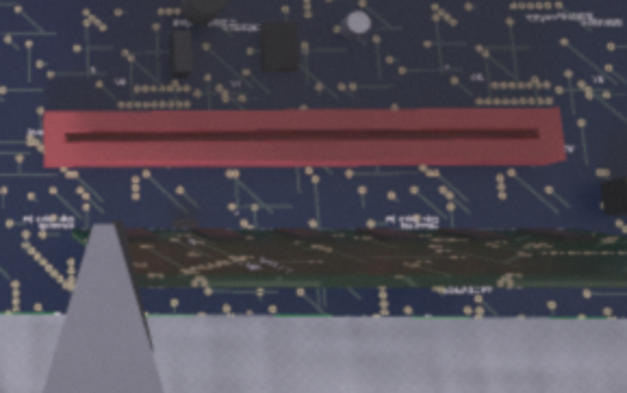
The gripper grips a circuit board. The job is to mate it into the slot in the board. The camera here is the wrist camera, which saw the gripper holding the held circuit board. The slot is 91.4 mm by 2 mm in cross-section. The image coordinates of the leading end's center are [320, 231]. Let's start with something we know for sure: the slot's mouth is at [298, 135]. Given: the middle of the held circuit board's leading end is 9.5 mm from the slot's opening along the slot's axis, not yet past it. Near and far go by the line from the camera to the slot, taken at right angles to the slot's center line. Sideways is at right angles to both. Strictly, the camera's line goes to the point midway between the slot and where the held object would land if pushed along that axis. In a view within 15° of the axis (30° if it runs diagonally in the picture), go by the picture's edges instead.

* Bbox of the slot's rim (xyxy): [75, 128, 531, 141]
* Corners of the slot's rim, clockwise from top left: [75, 131], [529, 128], [531, 138], [75, 141]
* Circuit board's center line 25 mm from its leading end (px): [389, 250]
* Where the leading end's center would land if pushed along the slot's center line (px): [303, 235]

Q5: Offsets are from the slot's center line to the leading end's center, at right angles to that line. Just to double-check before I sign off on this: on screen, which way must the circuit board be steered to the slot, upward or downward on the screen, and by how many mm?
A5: Upward, 18 mm

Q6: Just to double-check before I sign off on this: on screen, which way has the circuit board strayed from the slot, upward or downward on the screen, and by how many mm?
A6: Downward, 18 mm

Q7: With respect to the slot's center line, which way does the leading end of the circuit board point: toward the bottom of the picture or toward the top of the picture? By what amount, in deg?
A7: 12° up

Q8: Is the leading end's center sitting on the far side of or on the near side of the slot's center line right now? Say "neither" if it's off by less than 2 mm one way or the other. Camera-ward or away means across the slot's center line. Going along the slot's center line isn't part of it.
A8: Near side
